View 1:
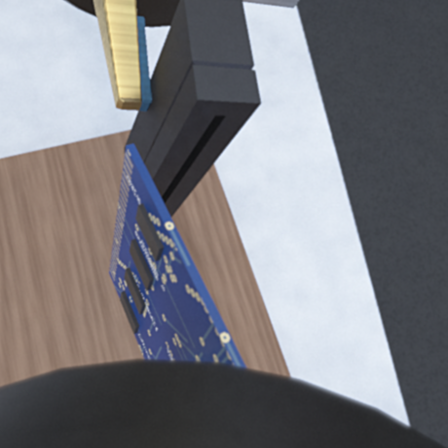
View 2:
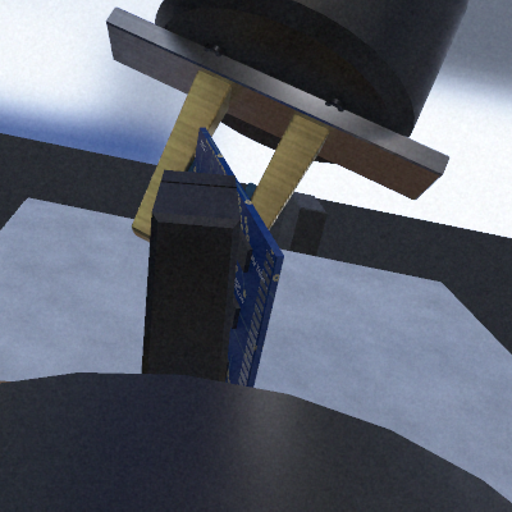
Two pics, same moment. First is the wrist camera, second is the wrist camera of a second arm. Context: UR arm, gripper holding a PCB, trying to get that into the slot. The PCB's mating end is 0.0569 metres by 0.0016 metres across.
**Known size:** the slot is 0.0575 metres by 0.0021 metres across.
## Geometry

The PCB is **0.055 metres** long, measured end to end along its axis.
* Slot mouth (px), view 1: (179, 176)
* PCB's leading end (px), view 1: (118, 220)
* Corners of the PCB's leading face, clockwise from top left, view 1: (125, 147), (133, 145), (114, 269), (108, 271)
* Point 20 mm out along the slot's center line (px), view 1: (188, 261)
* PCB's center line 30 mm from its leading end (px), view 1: (171, 339)
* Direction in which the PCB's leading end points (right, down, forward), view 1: [-0.43, -0.78, 0.45]
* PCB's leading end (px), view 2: (252, 379)
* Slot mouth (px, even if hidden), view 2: (184, 354)
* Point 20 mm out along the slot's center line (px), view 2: (188, 304)
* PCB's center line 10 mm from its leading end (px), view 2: (237, 343)
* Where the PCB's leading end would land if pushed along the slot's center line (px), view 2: (254, 403)
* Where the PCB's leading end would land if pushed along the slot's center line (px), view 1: (116, 189)
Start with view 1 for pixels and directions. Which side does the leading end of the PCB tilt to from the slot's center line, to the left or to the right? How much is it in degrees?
Left, 18.8°
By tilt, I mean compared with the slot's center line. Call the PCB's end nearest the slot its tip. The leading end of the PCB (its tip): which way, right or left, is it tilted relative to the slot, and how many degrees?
Left, 18.8°
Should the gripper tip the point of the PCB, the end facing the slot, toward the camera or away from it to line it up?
Toward the camera
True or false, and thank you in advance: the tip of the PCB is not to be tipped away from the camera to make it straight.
True
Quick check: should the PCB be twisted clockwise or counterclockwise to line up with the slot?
clockwise
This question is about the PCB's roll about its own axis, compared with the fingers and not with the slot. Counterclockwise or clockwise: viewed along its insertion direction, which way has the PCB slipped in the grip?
It has slipped clockwise in the grip.
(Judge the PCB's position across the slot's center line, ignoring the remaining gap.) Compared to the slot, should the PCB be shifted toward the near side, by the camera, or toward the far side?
Toward the near side, 5 mm.
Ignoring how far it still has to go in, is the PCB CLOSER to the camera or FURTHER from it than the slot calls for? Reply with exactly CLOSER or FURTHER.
FURTHER
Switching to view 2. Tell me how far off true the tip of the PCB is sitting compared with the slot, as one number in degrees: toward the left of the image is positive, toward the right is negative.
-14.8°
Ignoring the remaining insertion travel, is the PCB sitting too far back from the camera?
Yes.
